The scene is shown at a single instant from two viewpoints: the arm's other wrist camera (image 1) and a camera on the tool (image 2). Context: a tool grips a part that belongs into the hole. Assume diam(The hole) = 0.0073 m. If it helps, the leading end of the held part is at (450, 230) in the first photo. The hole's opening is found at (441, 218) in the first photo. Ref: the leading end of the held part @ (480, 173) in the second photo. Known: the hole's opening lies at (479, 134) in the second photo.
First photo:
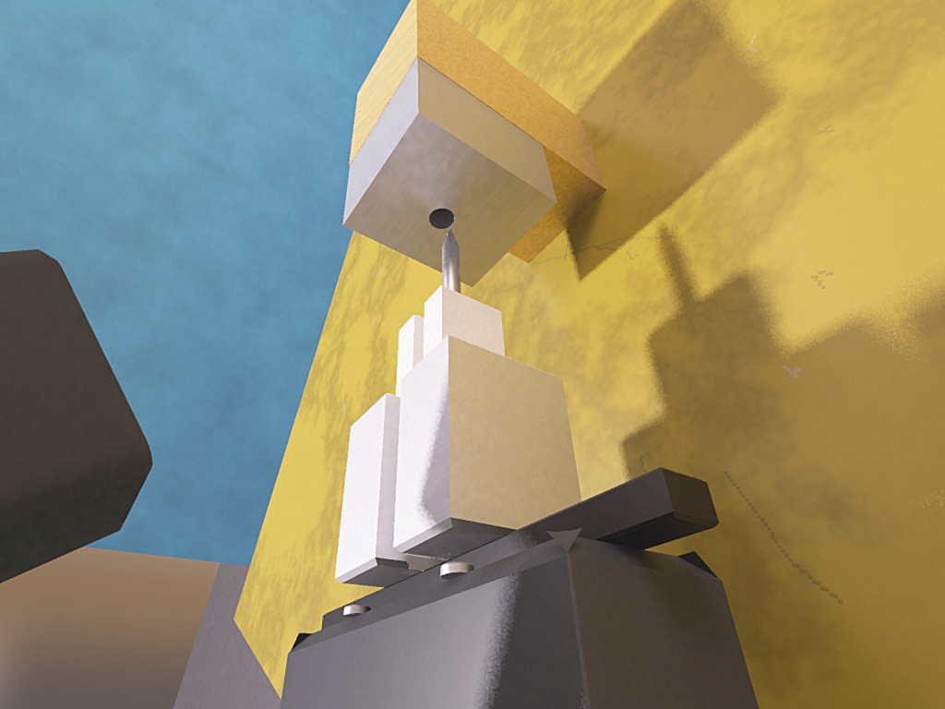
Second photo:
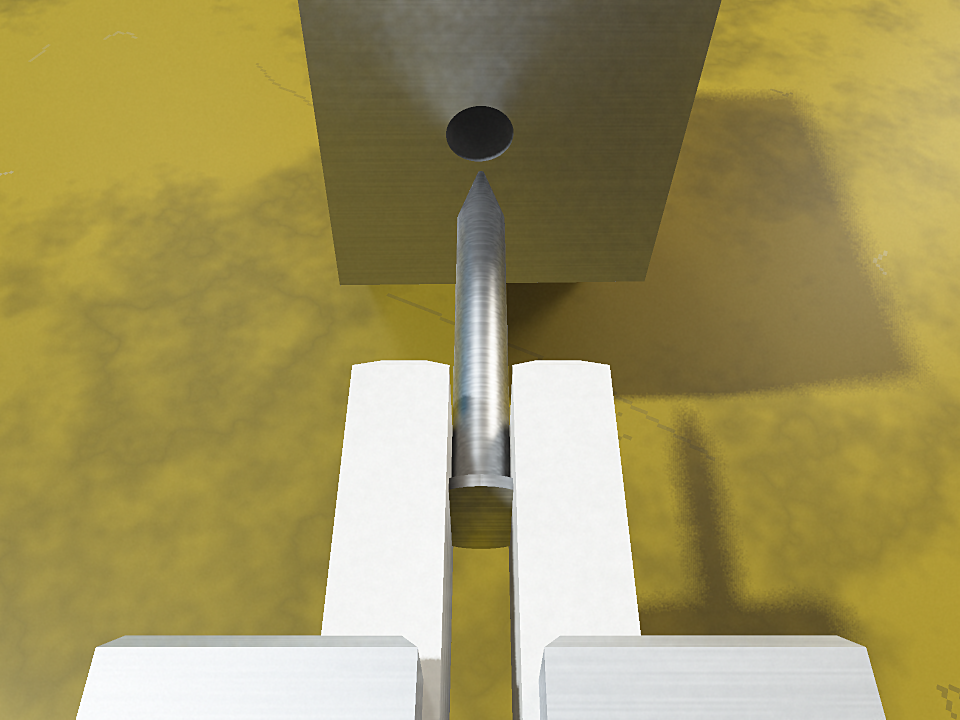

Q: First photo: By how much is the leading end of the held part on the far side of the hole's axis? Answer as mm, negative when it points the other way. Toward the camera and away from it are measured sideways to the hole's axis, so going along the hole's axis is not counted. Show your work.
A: The first photo: tip at (450, 230), hole at (441, 218)
The second photo: tip at (480, 173), hole at (479, 134)
Let g be the gap along the axis, d the offset away from the first photo's camera, and s the offset to the right in the first photo
s ≈ 2.2 mm
In the first photo it looks 3.2 mm out along the axis: 0.62 g + 0.78 d - 0.01 s = 3.2
In the second photo it looks -0.2 mm across the axis (right is positive): -0.85 d + 0.53 s = -0.2
Solving: g = 3.2 mm, d = 1.6 mm
Answer: 1.6
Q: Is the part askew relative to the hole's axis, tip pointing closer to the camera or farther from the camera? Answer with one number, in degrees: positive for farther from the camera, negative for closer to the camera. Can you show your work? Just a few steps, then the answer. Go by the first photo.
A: If it were straight, the part would be seen about 40° from end-on
It's seen about 42° from end-on
Its back end leans 42 - 40 = 2° farther from the camera, so its tip points closer to the camera
Answer: -2
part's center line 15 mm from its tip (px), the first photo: (451, 268)
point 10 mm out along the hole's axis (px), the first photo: (443, 242)
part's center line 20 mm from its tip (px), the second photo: (480, 313)
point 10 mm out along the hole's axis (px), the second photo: (484, 197)
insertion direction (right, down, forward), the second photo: [-0.05, -0.80, 0.60]
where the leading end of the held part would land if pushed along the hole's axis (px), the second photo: (479, 154)
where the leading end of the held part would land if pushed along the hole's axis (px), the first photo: (449, 222)
